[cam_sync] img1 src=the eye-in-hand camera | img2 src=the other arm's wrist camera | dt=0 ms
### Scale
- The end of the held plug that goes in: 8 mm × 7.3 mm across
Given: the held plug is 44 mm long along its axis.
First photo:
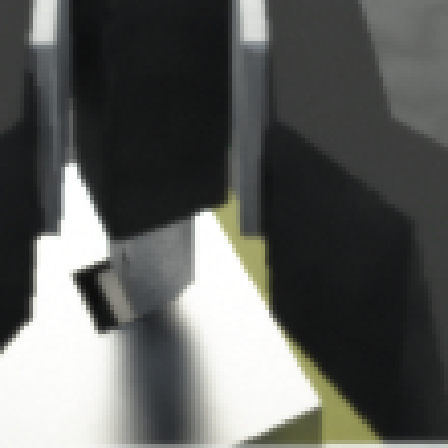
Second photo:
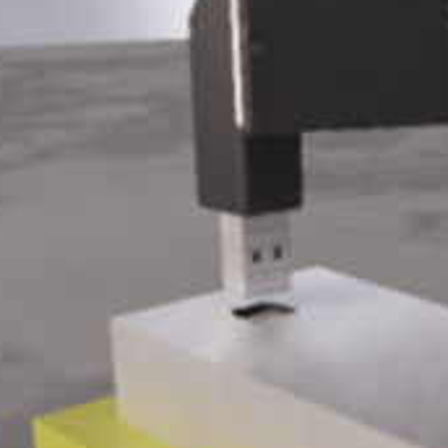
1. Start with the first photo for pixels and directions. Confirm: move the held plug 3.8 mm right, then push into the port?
No. That move goes the wrong way. Swing the held plug's upper end 3° left, pivoting on its tip. Move the held plug 3.8 mm left. Then slide it straight in.
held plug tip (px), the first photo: x=153, y=273
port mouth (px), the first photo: x=117, y=289
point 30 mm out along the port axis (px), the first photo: x=96, y=62
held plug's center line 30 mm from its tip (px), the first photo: x=150, y=47
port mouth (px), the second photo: x=260, y=311
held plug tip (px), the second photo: x=254, y=290
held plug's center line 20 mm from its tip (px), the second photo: x=248, y=151
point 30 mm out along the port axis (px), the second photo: x=249, y=101
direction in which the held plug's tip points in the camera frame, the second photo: [0.01, 0.97, 0.24]
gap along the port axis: 2.1 mm
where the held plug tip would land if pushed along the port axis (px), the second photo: x=255, y=304
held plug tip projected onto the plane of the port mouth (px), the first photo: x=154, y=288
